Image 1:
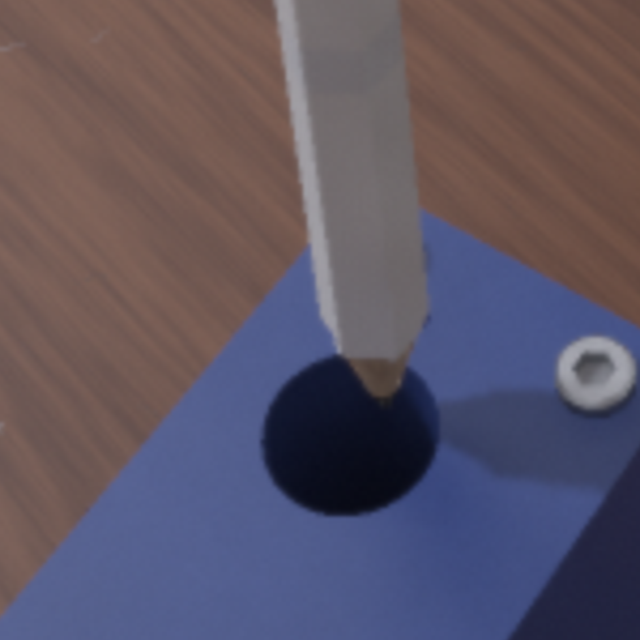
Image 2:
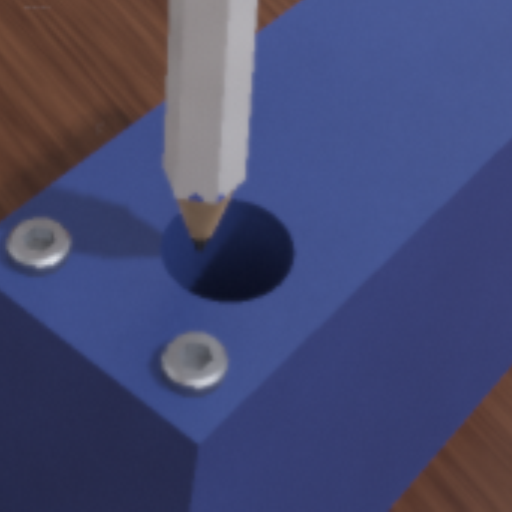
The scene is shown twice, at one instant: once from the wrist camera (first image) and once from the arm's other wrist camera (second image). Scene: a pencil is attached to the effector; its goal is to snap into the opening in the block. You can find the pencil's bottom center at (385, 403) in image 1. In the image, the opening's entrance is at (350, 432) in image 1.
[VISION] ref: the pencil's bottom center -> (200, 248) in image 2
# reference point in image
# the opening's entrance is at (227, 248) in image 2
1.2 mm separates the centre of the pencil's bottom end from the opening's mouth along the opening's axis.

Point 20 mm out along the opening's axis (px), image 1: (311, 279)
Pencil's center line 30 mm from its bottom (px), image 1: (353, 136)
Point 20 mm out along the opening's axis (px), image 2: (249, 91)
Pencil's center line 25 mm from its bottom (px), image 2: (210, 58)
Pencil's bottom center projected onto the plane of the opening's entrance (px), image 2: (198, 257)
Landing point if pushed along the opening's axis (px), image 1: (387, 412)
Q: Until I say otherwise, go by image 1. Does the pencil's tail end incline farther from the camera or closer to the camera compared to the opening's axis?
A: Farther
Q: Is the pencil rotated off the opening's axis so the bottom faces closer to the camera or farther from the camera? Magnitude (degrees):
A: Closer, 3 deg
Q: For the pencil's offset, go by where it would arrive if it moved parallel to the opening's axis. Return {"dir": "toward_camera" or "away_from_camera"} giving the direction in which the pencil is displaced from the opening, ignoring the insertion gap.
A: {"dir": "away_from_camera"}
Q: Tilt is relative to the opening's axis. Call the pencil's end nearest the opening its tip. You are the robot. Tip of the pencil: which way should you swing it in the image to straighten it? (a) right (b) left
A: a
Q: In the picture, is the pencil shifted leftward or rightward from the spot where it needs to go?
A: It's shifted rightward.
